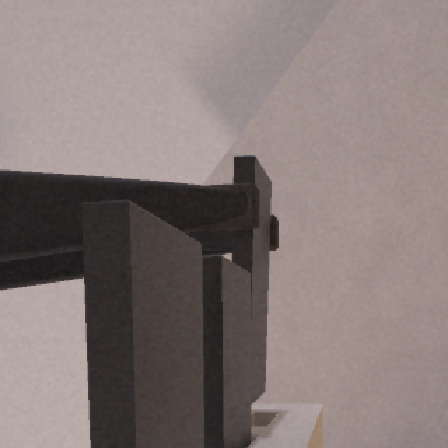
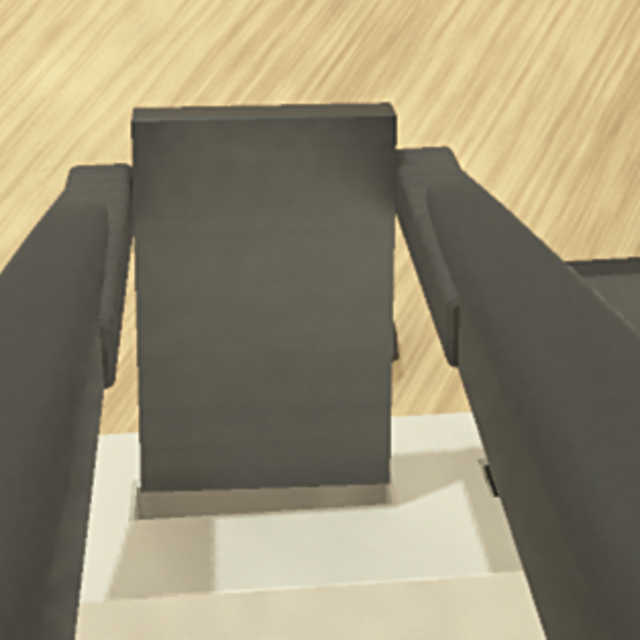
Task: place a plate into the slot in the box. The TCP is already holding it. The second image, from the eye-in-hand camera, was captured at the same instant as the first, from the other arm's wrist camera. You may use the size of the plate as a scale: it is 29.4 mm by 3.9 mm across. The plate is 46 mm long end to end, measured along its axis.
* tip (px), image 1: (248, 399)
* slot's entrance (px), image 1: (259, 416)
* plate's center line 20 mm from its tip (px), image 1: (251, 302)
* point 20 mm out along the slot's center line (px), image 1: (258, 321)
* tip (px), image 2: (265, 478)
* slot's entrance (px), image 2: (262, 491)
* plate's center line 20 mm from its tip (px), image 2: (264, 324)
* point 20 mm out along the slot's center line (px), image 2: (256, 346)
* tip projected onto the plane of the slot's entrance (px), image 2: (266, 504)
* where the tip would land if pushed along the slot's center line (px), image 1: (248, 417)

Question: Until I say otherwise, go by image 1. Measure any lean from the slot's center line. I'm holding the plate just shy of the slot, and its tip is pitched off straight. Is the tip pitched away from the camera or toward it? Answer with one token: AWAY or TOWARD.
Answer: AWAY

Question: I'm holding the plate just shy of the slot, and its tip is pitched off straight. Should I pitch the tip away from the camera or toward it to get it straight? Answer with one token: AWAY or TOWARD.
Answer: TOWARD

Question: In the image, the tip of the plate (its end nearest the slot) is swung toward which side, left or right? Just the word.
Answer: left

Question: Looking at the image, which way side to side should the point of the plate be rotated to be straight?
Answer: Right

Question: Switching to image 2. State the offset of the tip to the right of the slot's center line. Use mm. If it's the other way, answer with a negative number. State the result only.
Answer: 0

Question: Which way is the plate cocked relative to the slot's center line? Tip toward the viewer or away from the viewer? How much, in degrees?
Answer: 2° toward

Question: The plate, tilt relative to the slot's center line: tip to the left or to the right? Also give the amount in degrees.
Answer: 2° left

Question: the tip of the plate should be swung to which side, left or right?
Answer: right
